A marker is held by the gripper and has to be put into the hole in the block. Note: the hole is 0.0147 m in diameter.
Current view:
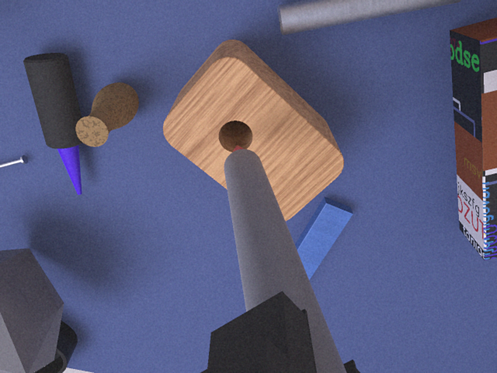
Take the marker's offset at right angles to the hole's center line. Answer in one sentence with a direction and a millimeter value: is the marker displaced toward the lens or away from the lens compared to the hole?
It is displaced 1 mm away from the lens.

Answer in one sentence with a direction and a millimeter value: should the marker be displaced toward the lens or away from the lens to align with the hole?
It should be displaced 1 mm toward the lens.

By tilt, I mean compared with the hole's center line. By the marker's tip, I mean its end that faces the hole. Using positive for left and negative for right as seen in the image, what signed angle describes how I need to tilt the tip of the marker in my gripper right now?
-6°

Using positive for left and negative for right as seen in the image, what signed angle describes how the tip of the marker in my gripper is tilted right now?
6°

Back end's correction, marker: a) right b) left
b

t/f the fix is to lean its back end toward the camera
false

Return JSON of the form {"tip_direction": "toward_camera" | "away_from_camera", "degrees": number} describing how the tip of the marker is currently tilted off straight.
{"tip_direction": "away_from_camera", "degrees": 5}

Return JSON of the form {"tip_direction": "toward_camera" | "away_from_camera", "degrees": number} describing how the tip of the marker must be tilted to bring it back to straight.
{"tip_direction": "toward_camera", "degrees": 5}

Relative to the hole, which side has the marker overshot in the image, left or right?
Right

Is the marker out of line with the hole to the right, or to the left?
right
